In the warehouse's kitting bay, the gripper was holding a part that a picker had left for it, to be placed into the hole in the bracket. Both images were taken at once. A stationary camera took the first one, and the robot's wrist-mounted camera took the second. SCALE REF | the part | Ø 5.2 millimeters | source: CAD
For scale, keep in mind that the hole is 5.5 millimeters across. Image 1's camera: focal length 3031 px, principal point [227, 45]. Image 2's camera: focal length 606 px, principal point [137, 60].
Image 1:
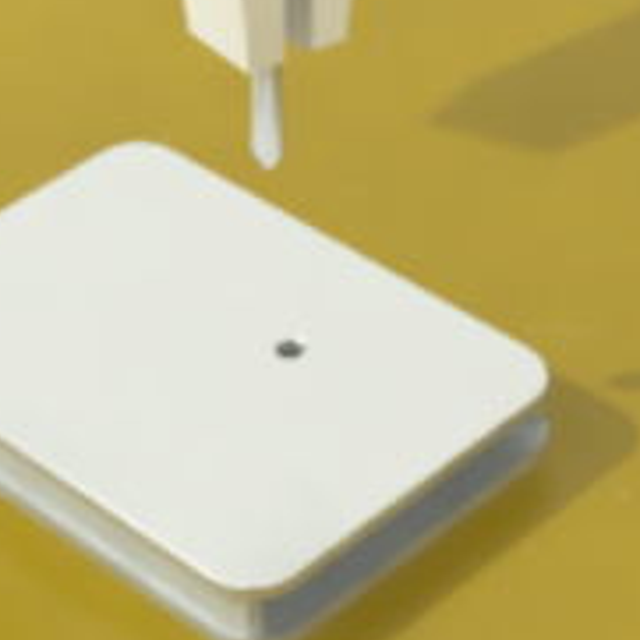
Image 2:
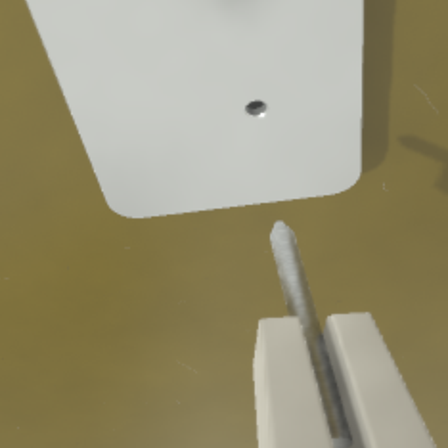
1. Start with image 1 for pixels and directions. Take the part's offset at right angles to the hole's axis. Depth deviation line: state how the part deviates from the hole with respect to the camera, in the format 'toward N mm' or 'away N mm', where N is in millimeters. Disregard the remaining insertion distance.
away 2 mm
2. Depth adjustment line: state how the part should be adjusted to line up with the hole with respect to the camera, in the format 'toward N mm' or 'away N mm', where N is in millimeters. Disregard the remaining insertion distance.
toward 2 mm
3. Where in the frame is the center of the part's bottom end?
[269, 164]
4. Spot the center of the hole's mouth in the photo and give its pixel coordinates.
[290, 347]
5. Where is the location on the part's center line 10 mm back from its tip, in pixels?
[268, 114]
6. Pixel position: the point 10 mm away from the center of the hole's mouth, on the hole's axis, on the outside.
[287, 302]
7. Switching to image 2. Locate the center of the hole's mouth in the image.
[256, 109]
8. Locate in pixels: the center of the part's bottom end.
[278, 223]
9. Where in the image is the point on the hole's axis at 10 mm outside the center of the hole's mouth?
[261, 136]
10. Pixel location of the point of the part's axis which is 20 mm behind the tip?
[301, 311]
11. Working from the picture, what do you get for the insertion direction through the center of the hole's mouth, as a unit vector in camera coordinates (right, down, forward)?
[0.02, -0.63, 0.78]
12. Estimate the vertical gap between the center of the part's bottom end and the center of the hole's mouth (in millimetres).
38
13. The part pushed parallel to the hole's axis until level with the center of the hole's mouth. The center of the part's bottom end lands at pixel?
[255, 103]
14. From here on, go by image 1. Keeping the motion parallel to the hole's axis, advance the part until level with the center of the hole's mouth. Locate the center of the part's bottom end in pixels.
[279, 341]
